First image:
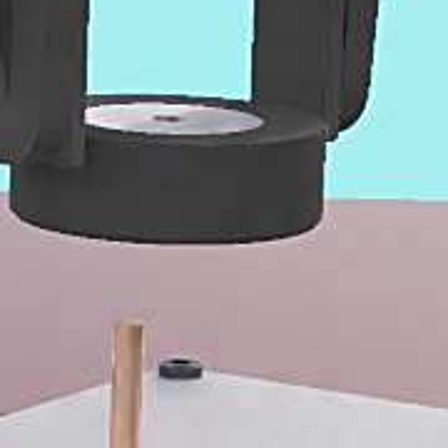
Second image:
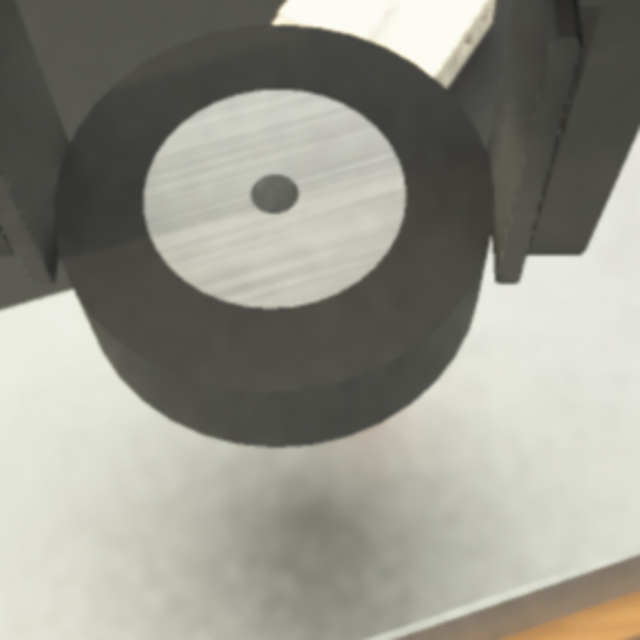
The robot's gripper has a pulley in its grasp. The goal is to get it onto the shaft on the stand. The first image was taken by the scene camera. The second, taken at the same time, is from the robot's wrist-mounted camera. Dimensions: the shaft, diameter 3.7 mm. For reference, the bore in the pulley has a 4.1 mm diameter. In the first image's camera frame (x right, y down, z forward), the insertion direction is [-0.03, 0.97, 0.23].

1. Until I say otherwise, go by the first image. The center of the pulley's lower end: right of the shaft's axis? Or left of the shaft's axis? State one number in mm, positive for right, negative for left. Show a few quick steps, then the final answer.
Lower end at [165, 217], shaft at [129, 321]
Gap along the axis ≈ 10.9 mm
Pushed straight on, it lands at [161, 307]
Its miss has a component of 31.6 px right
Scale that way ≈ 8.44 px/mm
Offset = 31.6 / 8.44 = 3.7 mm
So: 3.7
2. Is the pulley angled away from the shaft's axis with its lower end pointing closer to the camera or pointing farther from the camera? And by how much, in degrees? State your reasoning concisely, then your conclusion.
Lower end at [165, 217]
10 mm back along its center line: [168, 134]
If it were straight, that would be at [168, 134]
The difference has a component of 0.0 px closer to the camera
At about 1.37 px/mm, that's 0.0 / 1.37 = 0.0 mm
Its tail end leans asin(0.0 / 10) = 0° that way
So: 0°
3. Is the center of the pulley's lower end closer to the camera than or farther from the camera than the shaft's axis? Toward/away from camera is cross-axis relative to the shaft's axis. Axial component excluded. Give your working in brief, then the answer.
The first image: lower end at [165, 217], shaft at [129, 321]
The second image: lower end at [283, 270], shaft at [376, 287]
Let g be the gap along the axis, d the offset away from the first image's camera, and s the offset to the right in the first image
s ≈ 3.7 mm
In the first image it looks 12.6 mm out along the axis: 0.98 g + 0.2 d = 12.6
In the second image it looks 1.3 mm out along the axis: 0.53 g - 0.67 d + 0.53 s = 1.3
Solving: g = 10.9 mm, d = 9.6 mm
So: Farther
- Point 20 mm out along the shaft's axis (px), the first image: [135, 154]
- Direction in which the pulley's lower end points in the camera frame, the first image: [-0.03, 0.97, 0.23]
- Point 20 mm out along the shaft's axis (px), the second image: [380, 167]
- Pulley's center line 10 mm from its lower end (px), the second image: [276, 207]
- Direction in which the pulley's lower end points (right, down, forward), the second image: [0.00, 0.37, 0.93]
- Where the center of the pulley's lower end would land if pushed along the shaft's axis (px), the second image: [290, 327]
